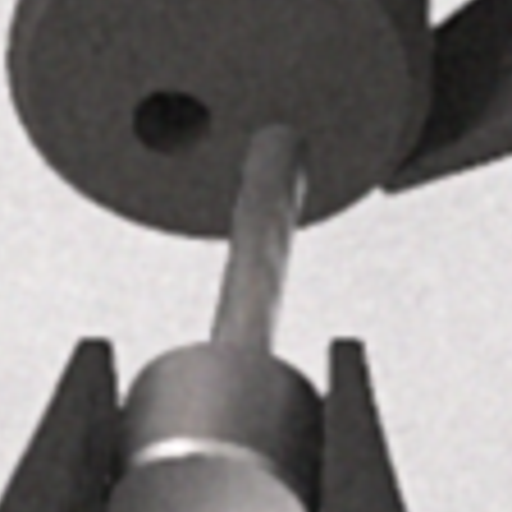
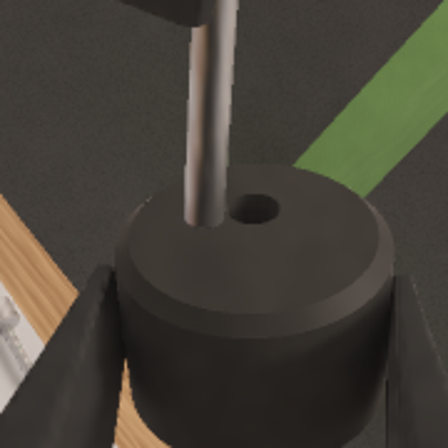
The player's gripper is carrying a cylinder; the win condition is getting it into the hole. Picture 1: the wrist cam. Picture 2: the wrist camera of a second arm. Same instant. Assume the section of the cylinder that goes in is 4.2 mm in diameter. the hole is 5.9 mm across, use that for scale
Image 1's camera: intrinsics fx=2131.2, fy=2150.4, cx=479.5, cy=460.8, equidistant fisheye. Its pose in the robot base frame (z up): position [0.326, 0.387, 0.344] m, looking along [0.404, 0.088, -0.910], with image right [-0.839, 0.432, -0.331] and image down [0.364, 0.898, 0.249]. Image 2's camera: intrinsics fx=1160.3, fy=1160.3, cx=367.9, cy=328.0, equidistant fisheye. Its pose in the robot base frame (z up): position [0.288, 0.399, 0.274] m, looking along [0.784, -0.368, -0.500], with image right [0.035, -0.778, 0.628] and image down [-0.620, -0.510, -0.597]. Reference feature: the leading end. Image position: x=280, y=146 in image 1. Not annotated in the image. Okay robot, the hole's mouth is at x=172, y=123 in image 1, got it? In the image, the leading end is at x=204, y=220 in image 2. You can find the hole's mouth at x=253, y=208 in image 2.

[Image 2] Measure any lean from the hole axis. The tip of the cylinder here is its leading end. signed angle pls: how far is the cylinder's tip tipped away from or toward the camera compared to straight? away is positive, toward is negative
-2°
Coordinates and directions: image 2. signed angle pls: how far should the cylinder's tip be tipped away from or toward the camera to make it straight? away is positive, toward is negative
+2°
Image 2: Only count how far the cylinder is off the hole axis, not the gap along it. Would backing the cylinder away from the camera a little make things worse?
No
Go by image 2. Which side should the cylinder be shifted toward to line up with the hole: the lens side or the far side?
the far side
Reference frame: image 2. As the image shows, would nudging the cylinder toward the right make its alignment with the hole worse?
No
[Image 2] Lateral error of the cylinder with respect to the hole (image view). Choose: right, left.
Left
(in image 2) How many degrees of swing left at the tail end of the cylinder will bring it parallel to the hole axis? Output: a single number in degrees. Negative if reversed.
4
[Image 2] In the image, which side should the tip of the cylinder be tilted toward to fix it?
Right
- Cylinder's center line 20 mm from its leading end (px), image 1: x=244, y=331
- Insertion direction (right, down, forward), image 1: [-0.03, -0.71, 0.70]
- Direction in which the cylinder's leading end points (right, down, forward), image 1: [0.04, -0.69, 0.73]
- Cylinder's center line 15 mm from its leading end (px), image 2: x=210, y=93
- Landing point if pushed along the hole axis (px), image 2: x=205, y=242
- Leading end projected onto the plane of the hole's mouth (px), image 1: x=282, y=122
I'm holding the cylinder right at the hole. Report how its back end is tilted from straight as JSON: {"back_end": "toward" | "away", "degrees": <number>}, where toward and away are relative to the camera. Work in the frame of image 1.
{"back_end": "toward", "degrees": 2}
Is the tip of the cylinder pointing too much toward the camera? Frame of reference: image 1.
No
